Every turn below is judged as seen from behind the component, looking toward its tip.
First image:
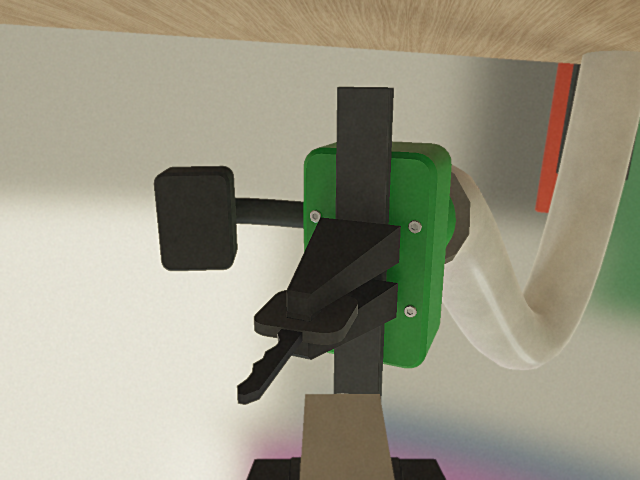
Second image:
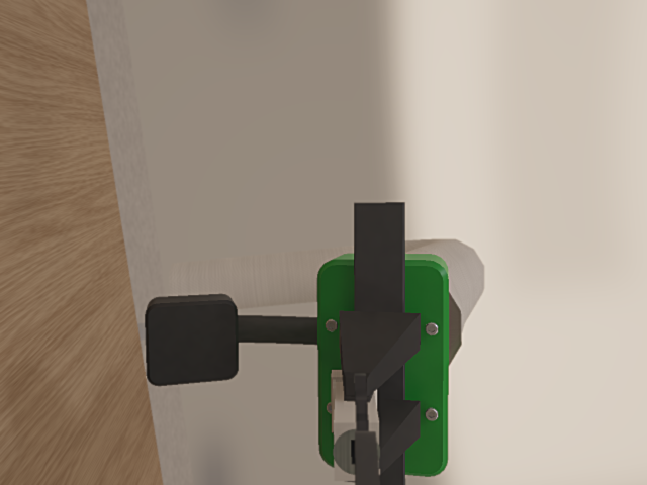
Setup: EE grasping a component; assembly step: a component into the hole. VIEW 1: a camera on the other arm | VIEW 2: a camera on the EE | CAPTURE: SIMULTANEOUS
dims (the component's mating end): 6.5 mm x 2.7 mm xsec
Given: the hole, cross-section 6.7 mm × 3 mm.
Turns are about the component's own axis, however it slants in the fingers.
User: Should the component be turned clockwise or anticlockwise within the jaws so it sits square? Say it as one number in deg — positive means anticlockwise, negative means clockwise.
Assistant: 0
